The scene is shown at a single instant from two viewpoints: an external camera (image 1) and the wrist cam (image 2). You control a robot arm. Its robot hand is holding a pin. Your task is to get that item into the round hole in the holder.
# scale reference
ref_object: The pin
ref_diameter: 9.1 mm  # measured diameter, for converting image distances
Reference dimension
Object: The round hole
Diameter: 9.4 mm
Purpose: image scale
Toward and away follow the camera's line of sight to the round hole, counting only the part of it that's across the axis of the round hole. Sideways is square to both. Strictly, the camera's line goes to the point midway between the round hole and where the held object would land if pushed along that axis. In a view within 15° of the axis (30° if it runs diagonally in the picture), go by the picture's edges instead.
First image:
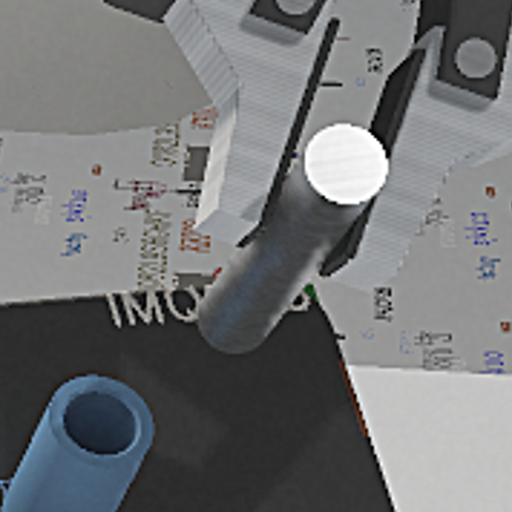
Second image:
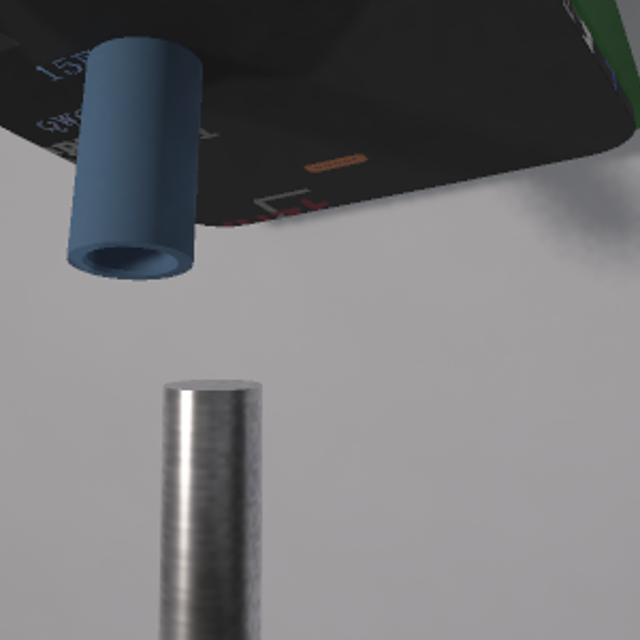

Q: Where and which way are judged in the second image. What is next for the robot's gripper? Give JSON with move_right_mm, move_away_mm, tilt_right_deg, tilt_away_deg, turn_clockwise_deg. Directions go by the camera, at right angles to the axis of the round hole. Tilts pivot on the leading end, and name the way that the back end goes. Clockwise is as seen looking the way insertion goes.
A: {"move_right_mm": -8.8, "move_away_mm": 12.1, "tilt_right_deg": -2, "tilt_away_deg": -17, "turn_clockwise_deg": 0}
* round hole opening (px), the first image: (101,421)
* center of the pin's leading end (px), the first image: (233,318)
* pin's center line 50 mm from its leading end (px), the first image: (325,191)
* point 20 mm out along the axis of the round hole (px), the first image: (144,336)
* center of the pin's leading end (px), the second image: (212,384)
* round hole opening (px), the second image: (130,262)
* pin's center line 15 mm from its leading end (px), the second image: (211,556)
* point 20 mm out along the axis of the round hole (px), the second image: (116,455)
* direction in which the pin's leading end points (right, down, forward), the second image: [0.00, -0.99, 0.14]
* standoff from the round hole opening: 15.2 mm
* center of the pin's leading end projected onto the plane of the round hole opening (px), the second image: (218,228)
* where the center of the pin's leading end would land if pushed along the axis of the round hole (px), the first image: (198,383)
